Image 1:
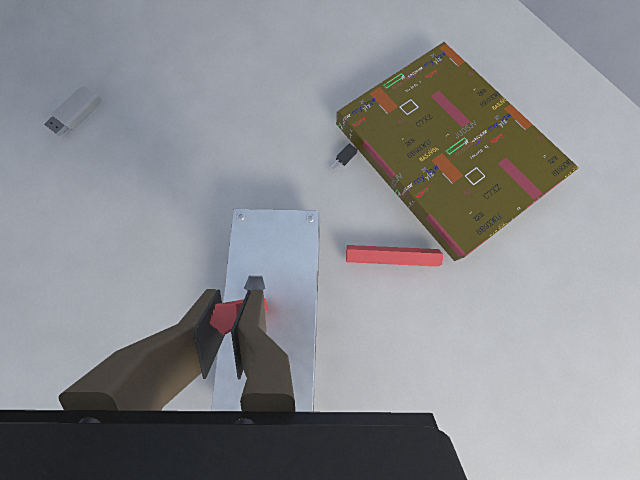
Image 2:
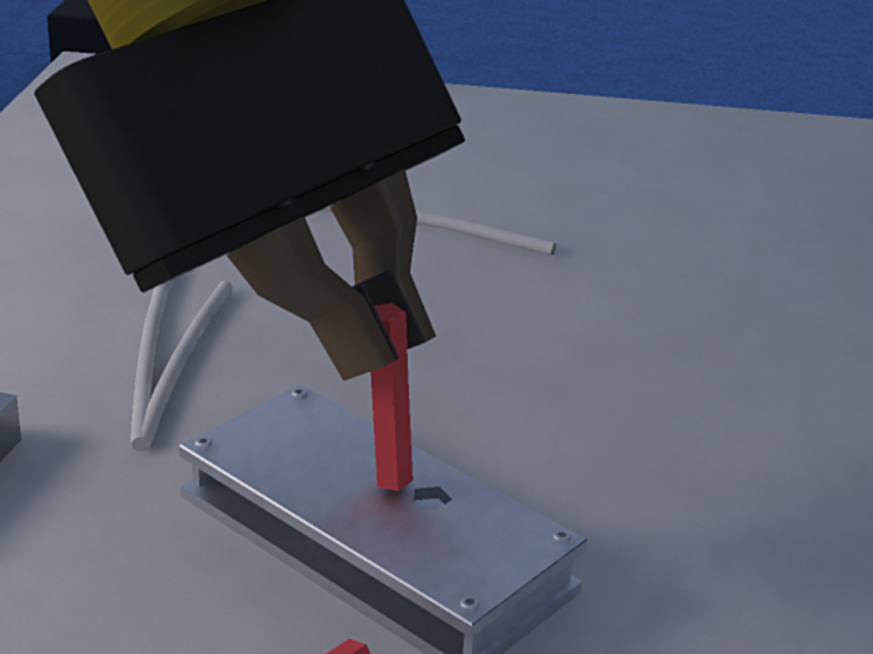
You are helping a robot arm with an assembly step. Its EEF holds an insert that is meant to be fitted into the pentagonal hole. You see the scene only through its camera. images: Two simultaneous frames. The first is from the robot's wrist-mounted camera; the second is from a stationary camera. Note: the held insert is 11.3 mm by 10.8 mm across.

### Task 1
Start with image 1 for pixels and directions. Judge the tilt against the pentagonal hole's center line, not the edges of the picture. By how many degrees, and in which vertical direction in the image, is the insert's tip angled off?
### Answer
4.4° up
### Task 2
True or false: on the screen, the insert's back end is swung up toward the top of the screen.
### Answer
False
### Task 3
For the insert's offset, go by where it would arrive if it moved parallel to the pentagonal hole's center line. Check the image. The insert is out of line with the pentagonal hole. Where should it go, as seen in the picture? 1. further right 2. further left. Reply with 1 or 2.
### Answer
2
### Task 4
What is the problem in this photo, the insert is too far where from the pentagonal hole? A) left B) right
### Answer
B
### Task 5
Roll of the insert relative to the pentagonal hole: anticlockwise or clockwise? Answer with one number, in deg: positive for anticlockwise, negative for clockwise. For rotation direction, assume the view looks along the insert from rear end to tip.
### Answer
1.2
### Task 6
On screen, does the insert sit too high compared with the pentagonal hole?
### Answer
No
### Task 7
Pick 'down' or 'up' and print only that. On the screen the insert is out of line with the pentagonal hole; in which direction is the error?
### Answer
down
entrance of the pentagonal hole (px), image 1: (254, 284)
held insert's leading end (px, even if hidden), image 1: (258, 306)
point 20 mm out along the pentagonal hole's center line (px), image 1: (245, 281)
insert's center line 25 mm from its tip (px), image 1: (248, 310)
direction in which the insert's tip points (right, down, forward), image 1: [-0.01, 0.16, 0.99]
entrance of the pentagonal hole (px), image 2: (431, 497)
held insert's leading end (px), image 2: (393, 481)
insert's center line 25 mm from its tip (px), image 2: (390, 412)
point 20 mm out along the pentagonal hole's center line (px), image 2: (434, 443)
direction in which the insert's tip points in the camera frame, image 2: [0.03, 0.88, 0.47]
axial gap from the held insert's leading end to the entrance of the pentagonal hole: 2 mm
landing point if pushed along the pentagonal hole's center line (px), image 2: (393, 486)
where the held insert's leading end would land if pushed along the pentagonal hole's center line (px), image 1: (259, 306)
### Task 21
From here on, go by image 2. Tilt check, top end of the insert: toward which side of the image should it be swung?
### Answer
Right
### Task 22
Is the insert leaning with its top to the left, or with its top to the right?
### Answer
Top to the left
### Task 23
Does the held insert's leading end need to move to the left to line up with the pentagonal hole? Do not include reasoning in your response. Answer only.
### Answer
no
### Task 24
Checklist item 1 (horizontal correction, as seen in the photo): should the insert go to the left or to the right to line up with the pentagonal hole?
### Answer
Right
